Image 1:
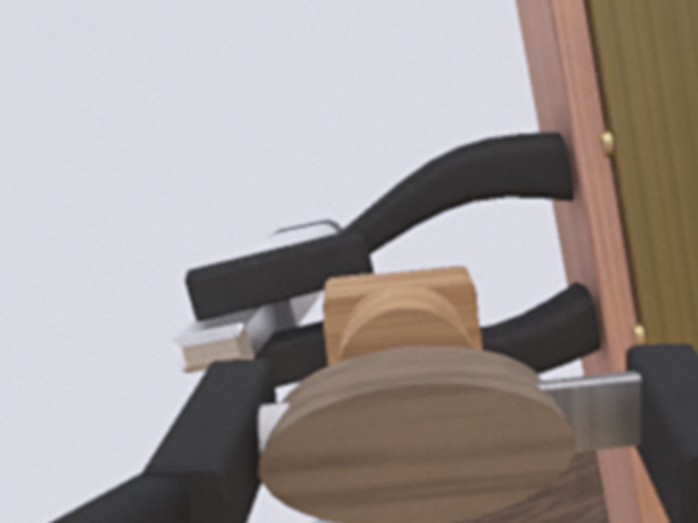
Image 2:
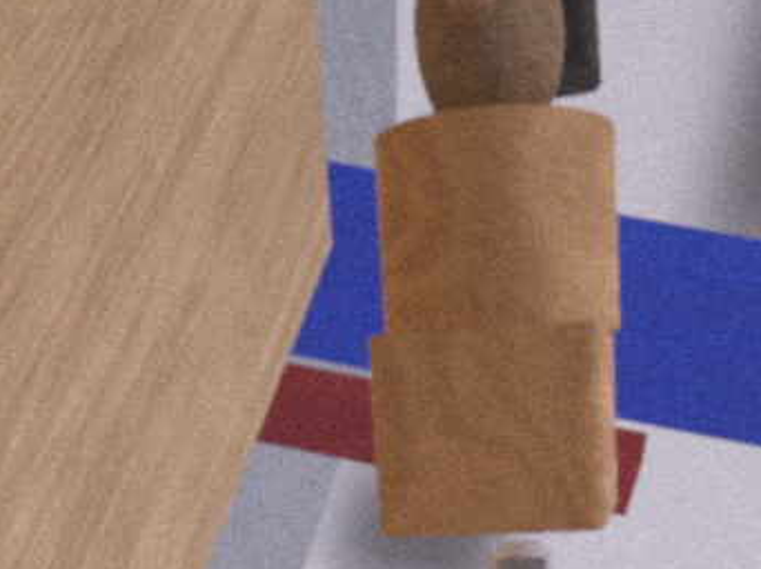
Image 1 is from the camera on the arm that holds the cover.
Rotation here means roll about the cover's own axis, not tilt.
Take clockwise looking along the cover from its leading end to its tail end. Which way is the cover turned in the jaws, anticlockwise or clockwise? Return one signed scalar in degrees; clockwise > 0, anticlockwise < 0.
3
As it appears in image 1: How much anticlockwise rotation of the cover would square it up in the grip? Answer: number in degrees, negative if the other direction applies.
-3
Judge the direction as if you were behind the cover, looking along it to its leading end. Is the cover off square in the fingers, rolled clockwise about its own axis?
No
